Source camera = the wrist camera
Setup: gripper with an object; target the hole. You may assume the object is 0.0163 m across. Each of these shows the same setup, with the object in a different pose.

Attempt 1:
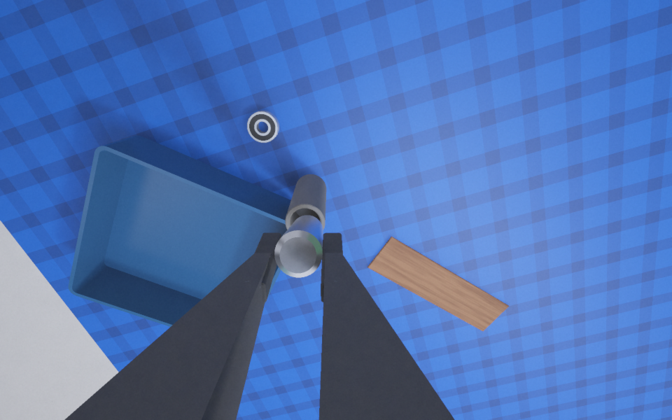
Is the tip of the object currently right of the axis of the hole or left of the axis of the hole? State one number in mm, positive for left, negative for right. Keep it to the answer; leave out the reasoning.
-2
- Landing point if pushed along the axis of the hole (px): x=309, y=218
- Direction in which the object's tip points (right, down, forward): [-0.04, -0.08, 1.00]

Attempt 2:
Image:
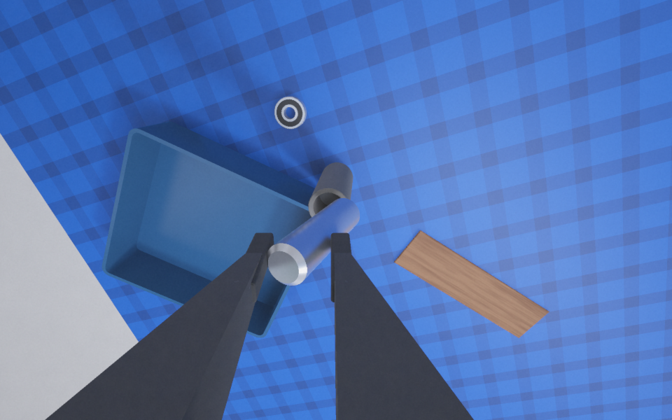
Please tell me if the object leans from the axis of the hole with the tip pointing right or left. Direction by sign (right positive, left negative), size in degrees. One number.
+18
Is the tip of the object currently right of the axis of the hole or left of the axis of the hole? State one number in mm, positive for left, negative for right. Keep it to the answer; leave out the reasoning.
-9
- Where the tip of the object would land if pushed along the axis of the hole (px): x=347, y=203
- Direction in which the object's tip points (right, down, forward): [0.38, -0.31, 0.87]

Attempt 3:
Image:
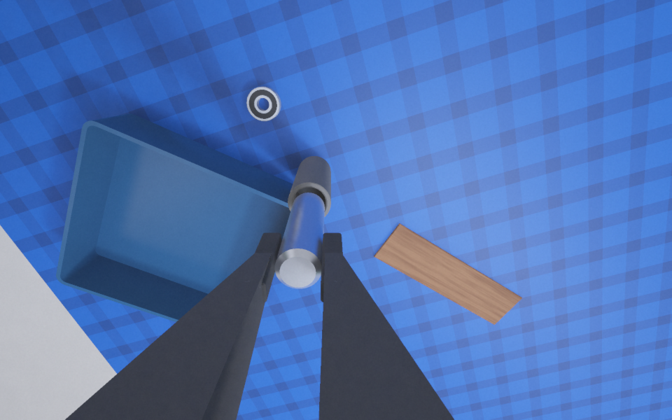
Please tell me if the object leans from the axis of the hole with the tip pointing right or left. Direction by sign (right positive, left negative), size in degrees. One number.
0
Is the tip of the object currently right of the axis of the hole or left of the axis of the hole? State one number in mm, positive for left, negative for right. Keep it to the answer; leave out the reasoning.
0
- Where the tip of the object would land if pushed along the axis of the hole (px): x=309, y=203
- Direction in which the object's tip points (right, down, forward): [-0.02, -0.38, 0.92]

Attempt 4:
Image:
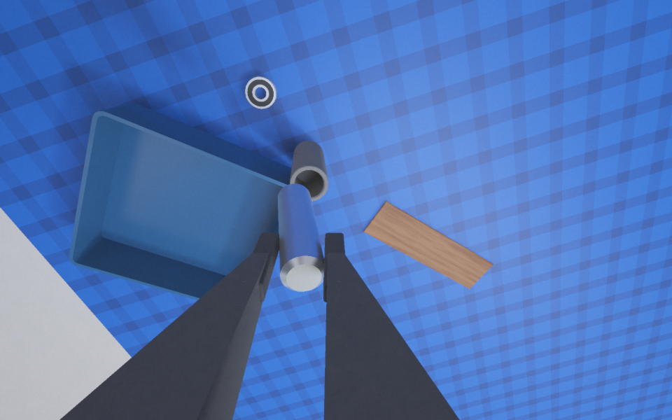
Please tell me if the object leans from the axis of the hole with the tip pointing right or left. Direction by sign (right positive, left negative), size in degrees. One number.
-5
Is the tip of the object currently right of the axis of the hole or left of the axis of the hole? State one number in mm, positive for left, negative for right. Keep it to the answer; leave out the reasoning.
+8
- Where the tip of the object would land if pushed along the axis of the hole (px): x=295, y=177
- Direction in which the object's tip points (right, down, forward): [-0.17, -0.50, 0.85]

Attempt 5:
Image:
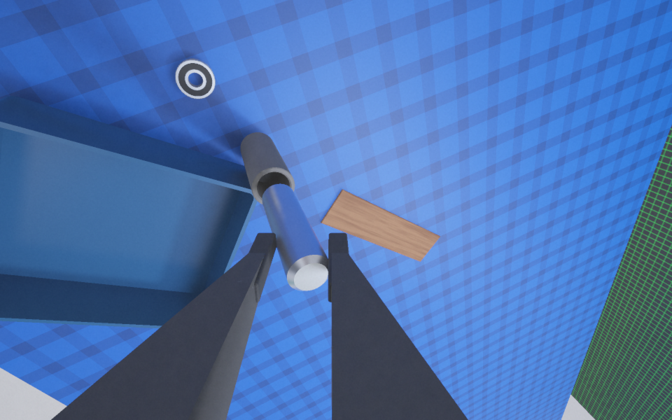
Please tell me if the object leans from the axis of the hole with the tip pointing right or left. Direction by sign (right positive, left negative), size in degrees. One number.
0
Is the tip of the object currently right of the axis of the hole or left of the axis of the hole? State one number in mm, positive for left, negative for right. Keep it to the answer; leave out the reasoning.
0
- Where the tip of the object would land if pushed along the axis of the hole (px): x=274, y=187
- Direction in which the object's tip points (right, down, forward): [-0.34, -0.49, 0.80]
